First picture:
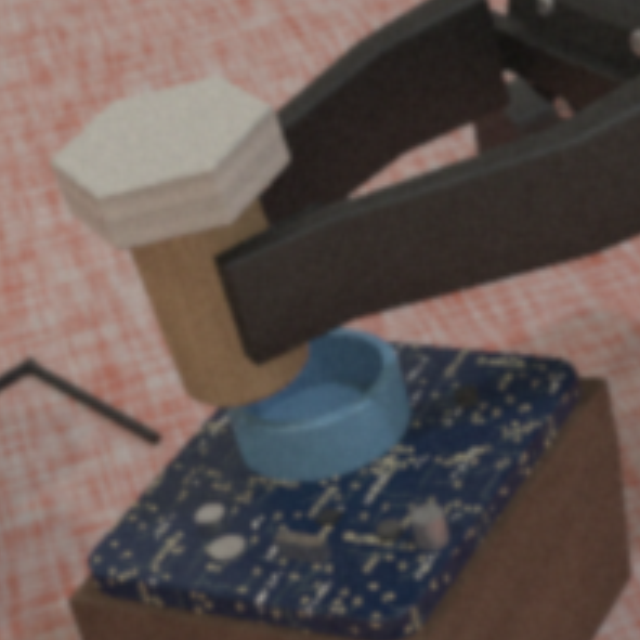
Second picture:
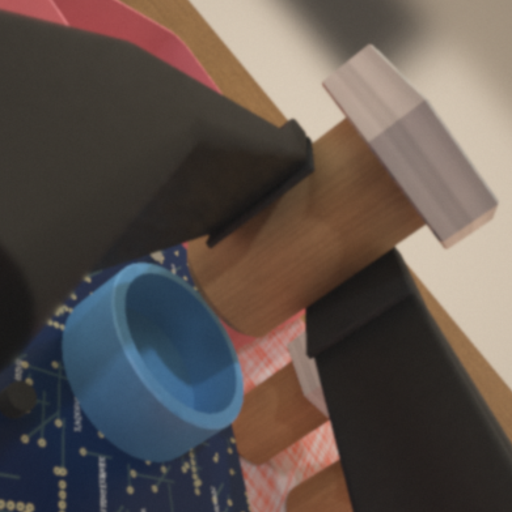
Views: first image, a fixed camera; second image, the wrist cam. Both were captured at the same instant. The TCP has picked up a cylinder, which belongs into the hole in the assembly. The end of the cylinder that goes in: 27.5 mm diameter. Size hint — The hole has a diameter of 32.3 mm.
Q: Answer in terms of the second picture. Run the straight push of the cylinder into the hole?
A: No. Shift the cylinder 4 mm toward the bottom of the picture and 12 mm toward the viewer. Then push it straight in.
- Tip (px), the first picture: [248, 373]
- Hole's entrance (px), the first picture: [310, 376]
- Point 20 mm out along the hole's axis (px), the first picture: [285, 296]
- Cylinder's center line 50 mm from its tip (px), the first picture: [170, 162]
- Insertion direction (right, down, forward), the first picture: [0.20, 0.74, 0.64]
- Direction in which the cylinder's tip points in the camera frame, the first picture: [0.23, 0.72, 0.65]
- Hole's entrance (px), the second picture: [184, 339]
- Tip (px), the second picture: [223, 289]
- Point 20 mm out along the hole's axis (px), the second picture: [260, 286]
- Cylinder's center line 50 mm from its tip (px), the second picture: [409, 153]
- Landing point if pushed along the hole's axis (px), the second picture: [197, 307]
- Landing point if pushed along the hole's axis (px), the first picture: [258, 404]
